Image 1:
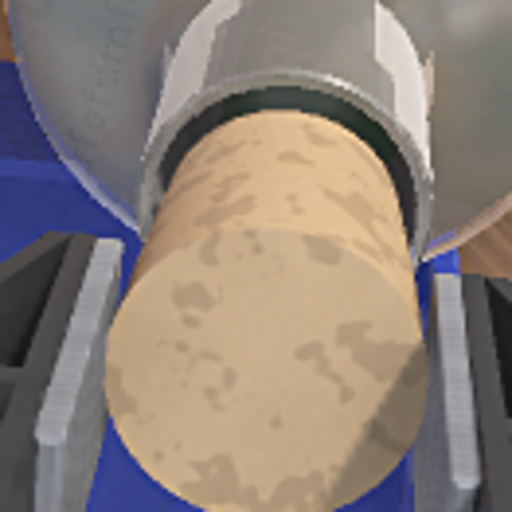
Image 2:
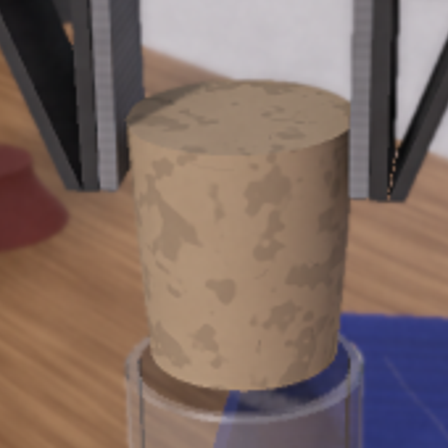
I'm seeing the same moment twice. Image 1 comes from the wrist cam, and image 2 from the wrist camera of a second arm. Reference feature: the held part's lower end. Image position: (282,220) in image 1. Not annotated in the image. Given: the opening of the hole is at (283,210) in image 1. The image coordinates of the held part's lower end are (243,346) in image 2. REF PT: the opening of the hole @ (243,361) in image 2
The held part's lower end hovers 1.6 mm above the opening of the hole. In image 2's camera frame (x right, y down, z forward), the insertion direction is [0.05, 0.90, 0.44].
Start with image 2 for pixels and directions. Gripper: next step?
It's lined up and straight, so slide it straight in.
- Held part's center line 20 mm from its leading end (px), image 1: (269,347)
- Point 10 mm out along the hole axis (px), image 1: (277,268)
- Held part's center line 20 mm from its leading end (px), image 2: (241,156)
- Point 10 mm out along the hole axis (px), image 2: (242,269)
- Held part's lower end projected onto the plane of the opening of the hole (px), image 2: (244,360)
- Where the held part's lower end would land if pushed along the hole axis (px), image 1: (283,212)
